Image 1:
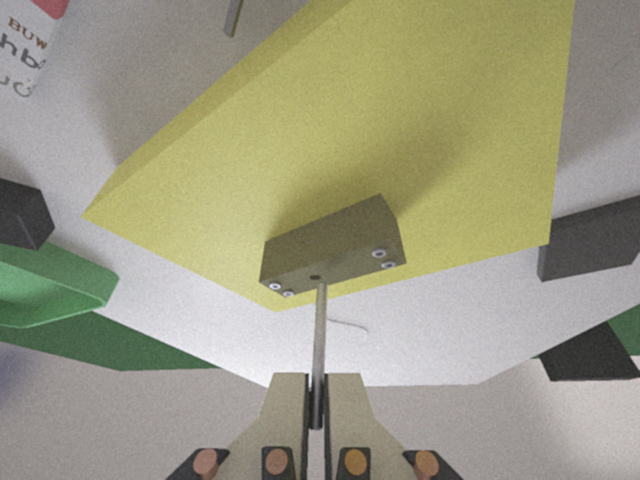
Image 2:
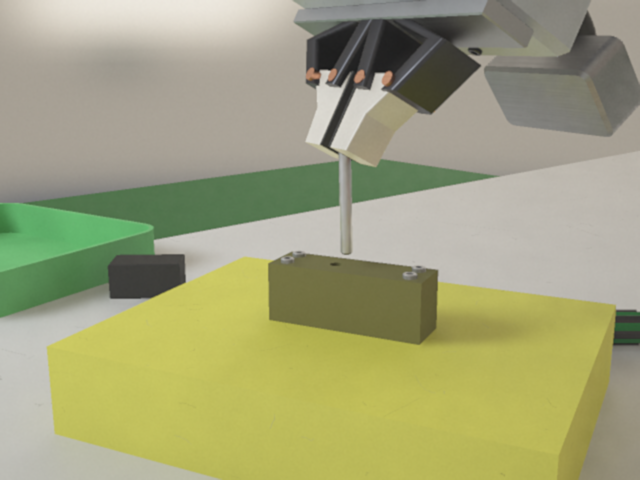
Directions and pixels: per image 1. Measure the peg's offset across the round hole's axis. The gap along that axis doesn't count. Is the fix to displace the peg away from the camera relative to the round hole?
Yes
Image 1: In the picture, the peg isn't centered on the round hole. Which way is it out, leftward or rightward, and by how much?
Rightward, 2.9 mm
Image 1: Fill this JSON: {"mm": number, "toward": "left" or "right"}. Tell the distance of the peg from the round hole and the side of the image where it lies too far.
{"mm": 2.9, "toward": "right"}
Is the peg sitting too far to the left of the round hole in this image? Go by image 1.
No
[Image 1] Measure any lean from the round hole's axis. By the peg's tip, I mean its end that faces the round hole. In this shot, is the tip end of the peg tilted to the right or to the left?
It's tilted to the right.
